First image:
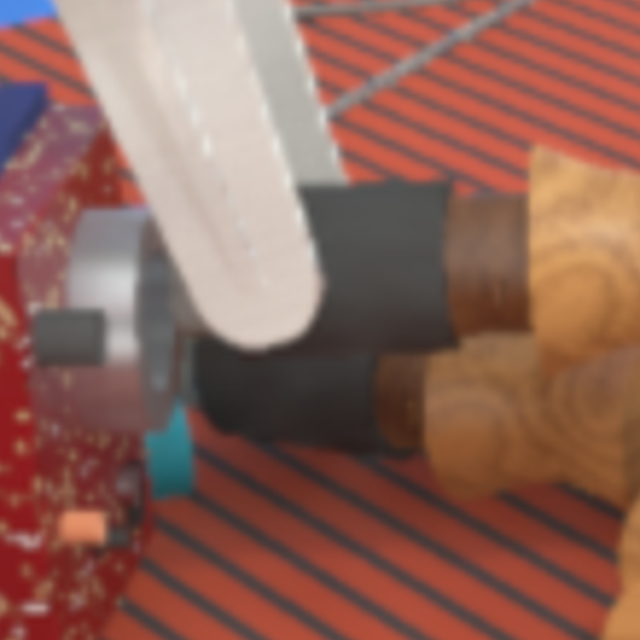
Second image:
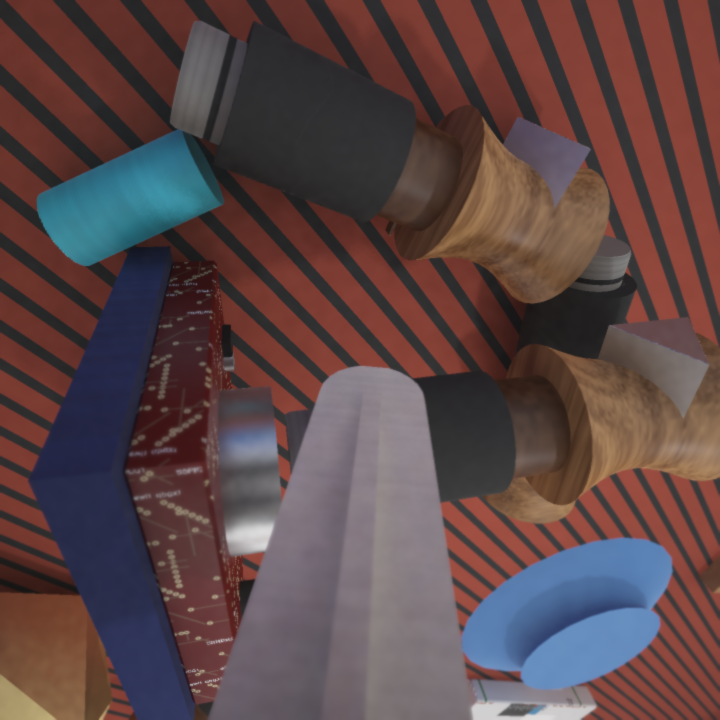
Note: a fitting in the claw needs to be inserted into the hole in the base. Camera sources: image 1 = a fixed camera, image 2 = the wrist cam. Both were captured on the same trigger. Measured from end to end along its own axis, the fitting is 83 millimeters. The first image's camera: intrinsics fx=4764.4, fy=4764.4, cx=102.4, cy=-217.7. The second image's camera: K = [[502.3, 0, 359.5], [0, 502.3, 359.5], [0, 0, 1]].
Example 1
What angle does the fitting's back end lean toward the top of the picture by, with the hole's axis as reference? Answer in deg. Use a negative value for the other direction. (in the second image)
1

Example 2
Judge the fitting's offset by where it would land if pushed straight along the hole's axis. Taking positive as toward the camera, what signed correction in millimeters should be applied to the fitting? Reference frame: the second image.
-7 mm

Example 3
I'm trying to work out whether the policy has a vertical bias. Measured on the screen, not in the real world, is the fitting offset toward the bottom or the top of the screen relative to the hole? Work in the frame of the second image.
Top

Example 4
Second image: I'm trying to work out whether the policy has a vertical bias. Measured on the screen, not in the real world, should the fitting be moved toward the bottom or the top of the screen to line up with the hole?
Bottom
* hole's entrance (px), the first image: (159, 320)
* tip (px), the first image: (180, 275)
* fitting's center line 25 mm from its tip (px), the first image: (358, 268)
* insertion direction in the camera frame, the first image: [-0.97, 0.04, 0.22]
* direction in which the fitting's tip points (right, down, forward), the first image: [-0.98, 0.05, 0.19]
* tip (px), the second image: (289, 458)
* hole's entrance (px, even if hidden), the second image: (276, 464)
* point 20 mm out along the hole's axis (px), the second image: (375, 453)
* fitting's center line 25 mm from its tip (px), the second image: (420, 440)
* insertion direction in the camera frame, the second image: [-0.98, 0.08, -0.20]
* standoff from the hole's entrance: 2 mm
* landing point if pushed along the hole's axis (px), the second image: (277, 459)
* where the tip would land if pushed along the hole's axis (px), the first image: (164, 275)
